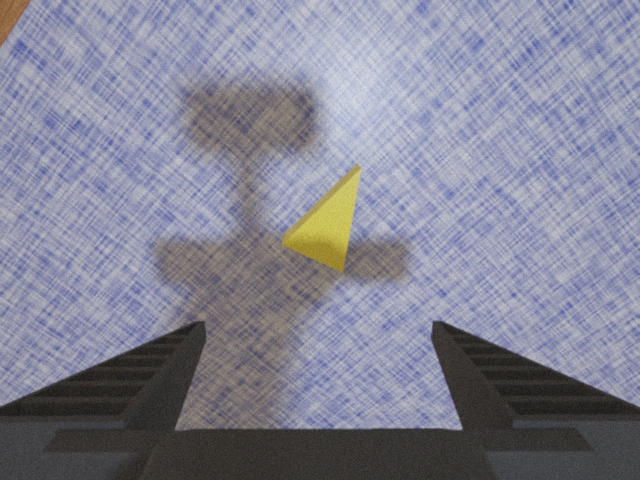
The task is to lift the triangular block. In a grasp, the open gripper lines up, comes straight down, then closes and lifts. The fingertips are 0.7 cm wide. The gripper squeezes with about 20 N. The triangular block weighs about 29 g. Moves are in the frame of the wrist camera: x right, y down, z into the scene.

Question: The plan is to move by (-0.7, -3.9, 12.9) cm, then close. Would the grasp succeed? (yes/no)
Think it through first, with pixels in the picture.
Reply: Open fingertips: (252, 226) and (365, 226)
Their height above the table: 0.5 cm
Way in: clear.
The fingers overlap it by 1.8 cm from their tips.
Width at the pads: 4.2 cm
Once gripped, the pads press on it about 20° from head-on.
Weight: about 29 g
Center of mass: (327, 224), 0.6 cm horizontally from the middle of where it's gripped
The pads can hold that.
Answer: yes
